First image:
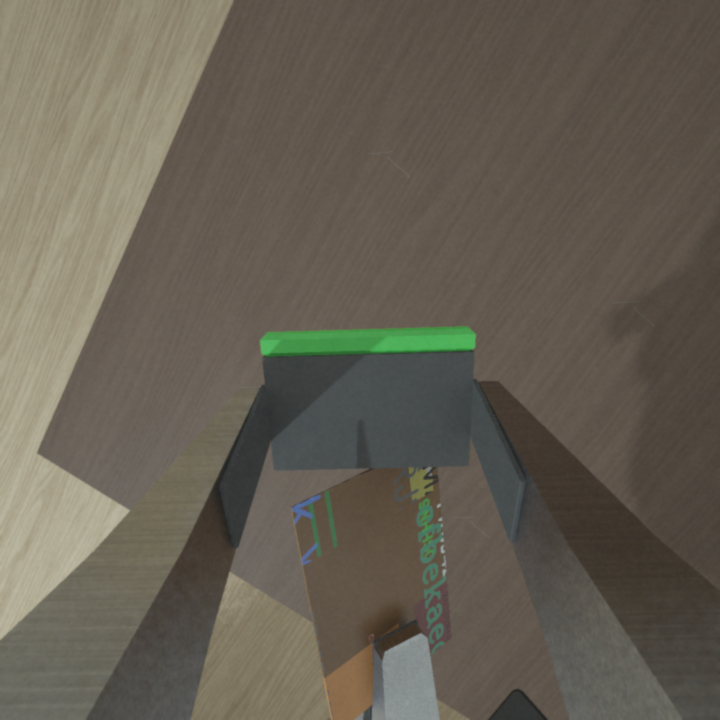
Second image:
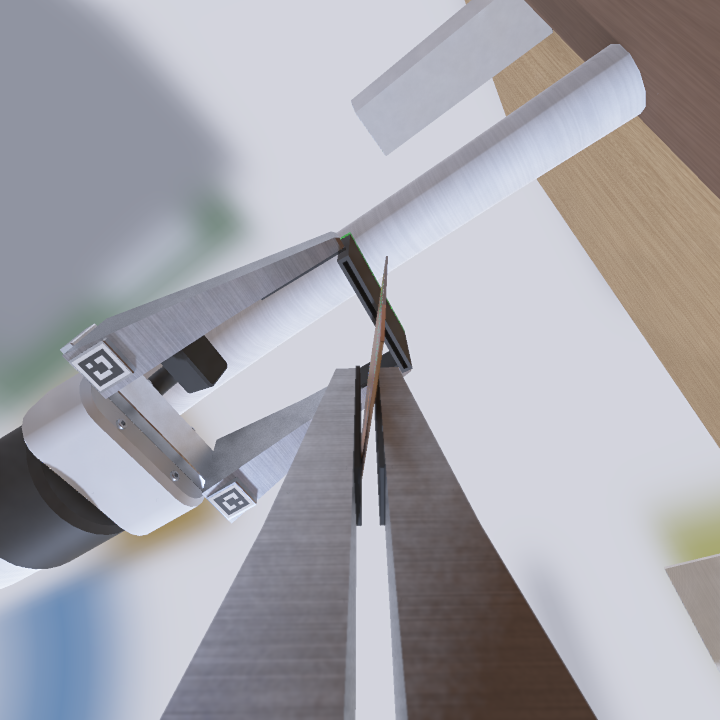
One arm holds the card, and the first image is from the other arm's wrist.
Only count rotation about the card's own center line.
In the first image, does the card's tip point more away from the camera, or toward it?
Toward

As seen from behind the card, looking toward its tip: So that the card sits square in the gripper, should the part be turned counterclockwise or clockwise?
Counterclockwise

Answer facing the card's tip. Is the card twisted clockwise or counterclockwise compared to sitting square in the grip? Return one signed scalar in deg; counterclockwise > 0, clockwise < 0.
8.6
